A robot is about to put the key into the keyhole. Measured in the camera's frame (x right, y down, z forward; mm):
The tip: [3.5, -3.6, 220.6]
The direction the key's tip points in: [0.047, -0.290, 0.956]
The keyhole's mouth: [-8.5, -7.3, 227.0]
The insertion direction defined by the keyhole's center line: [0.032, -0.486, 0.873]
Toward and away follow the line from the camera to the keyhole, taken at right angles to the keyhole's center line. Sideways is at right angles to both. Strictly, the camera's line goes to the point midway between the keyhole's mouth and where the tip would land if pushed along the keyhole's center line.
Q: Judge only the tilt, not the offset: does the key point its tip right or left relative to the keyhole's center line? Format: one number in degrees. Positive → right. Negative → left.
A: 2
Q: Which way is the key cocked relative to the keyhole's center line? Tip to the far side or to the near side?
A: far side
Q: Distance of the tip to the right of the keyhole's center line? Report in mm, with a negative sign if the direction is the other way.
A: 12.2
